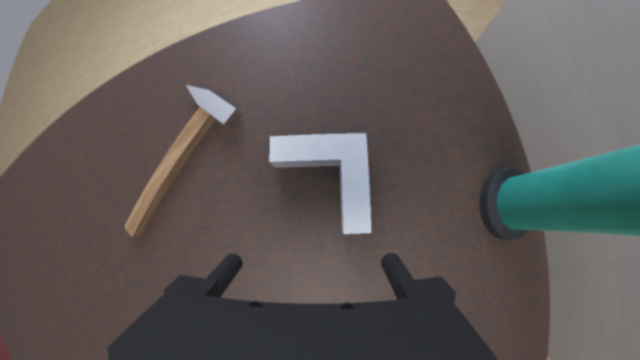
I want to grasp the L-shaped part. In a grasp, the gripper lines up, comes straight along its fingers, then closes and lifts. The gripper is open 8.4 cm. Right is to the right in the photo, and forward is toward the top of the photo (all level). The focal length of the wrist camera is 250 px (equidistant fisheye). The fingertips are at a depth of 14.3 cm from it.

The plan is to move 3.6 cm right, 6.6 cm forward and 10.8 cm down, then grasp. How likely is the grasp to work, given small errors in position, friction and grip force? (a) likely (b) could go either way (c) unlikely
a

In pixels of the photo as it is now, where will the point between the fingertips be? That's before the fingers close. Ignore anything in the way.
(351, 180)
